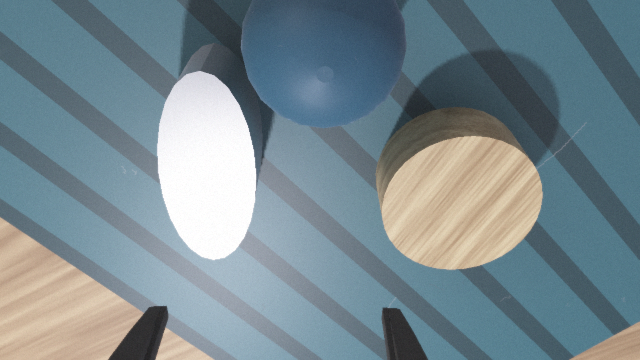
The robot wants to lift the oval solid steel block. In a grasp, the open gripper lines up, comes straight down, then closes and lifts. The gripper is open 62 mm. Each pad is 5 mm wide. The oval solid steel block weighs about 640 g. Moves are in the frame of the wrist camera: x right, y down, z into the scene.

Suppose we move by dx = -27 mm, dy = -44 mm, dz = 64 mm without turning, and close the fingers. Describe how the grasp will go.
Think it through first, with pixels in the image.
Open fingertips: (145, 165) and (298, 167)
Their height above the table: 24 mm
Way in: clear.
The fingers overlap it by 9 mm from their tips.
Width at the pads: 37 mm
Once gripped, the pads press on it head-on.
Weight: about 640 g
Center of mass: (213, 154), 1 mm horizontally from the middle of where it's gripped
The pads can hold that.
Answer: It's held firmly, and lifts cleanly.

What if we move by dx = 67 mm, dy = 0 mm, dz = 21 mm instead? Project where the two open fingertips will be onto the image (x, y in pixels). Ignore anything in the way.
(389, 295) and (577, 297)
